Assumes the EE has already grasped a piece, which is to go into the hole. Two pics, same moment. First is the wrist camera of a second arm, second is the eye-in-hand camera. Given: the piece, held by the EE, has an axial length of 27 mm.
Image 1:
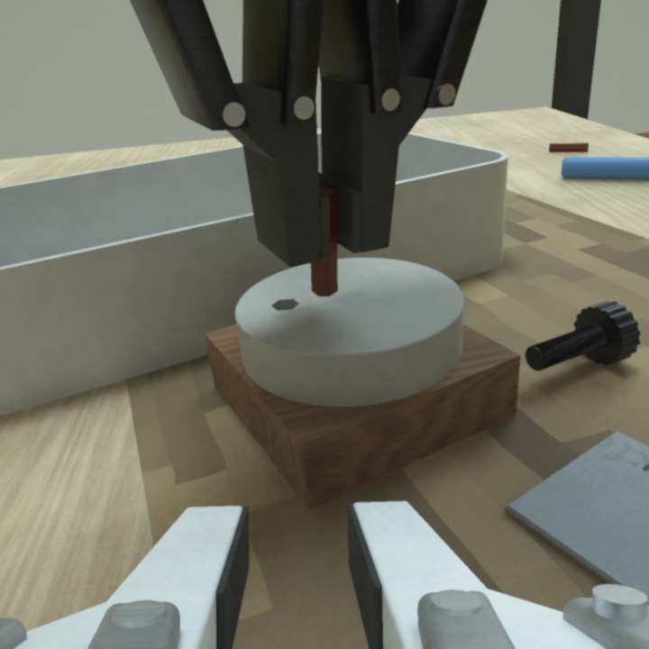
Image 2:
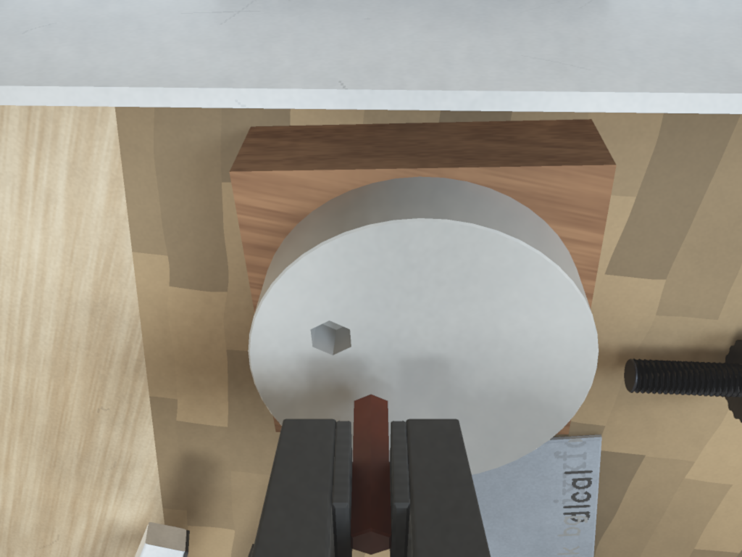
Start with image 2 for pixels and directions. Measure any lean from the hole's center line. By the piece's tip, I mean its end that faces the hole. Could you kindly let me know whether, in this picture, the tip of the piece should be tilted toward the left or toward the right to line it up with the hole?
The tip should be tilted toward the right.
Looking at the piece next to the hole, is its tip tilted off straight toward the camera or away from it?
Its tip is tilted off toward the camera.
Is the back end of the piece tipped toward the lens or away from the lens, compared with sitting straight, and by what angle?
Away from the lens, 2°
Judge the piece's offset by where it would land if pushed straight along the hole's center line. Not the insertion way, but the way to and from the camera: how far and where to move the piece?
10.1 mm closer to the camera
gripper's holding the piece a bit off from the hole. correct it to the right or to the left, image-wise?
to the left
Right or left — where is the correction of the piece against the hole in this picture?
Left
